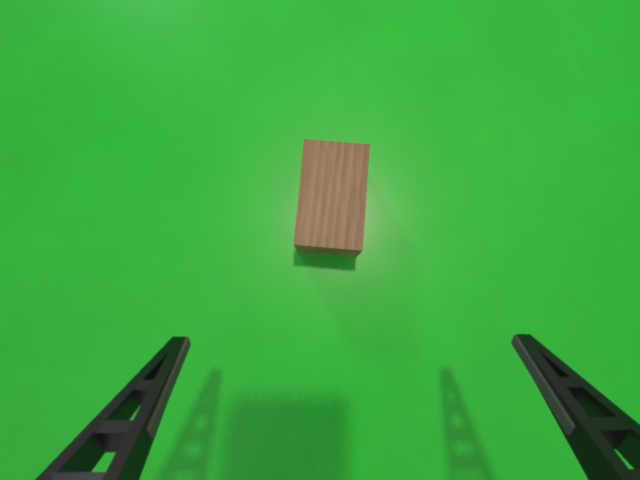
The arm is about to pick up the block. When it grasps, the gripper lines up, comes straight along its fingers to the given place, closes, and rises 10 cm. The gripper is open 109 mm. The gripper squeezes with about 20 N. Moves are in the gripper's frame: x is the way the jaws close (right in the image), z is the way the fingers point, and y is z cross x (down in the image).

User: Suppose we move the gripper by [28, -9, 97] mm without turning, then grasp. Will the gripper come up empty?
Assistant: No.
